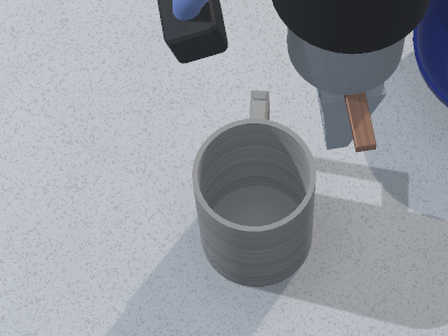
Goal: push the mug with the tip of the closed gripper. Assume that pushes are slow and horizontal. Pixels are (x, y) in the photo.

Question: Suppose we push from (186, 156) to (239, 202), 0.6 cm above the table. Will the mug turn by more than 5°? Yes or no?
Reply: No
